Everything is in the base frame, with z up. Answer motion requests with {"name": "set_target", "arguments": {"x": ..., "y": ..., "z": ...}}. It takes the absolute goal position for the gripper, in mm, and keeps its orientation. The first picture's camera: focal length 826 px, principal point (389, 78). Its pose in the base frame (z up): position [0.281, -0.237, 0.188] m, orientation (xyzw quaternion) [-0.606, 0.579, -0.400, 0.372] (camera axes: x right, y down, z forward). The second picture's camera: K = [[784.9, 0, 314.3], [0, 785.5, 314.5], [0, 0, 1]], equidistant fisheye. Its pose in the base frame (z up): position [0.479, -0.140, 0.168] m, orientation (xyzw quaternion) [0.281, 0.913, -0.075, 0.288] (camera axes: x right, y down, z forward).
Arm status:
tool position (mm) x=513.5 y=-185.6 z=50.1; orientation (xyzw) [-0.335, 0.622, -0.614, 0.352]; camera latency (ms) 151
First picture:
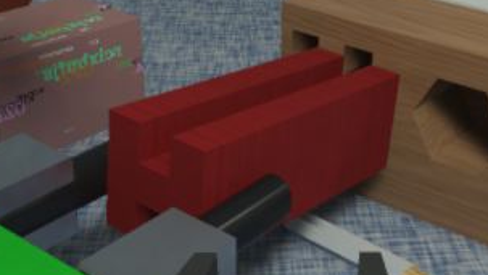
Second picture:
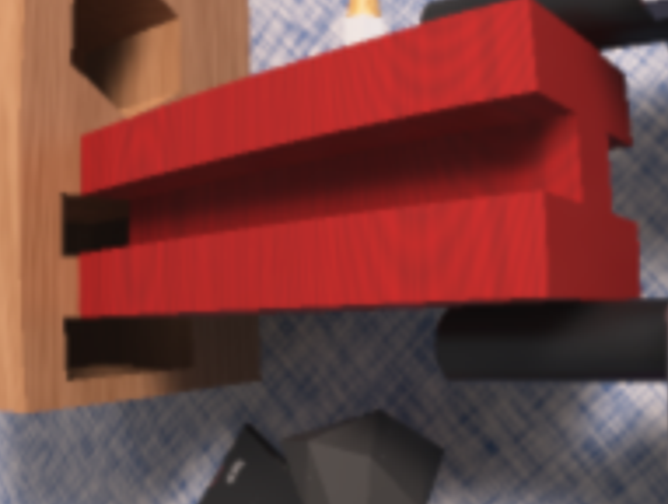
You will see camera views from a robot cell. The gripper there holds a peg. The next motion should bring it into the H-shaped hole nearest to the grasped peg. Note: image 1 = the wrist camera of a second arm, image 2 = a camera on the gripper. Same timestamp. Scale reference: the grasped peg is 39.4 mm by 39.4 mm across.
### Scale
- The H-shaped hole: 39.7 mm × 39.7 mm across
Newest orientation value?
[-0.335, 0.622, -0.614, 0.352]
